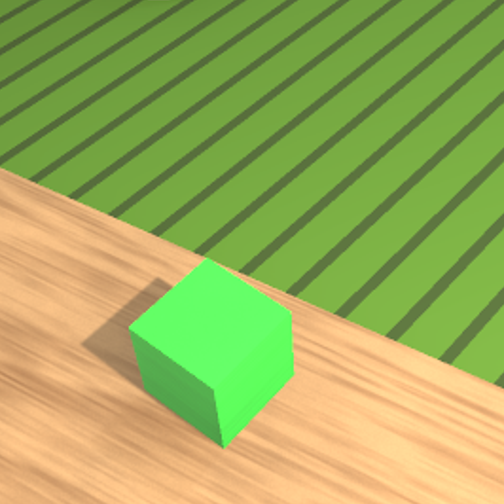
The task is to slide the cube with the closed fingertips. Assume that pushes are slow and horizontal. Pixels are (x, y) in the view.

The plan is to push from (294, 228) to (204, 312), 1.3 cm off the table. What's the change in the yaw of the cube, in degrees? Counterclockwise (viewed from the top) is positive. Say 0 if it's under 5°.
31
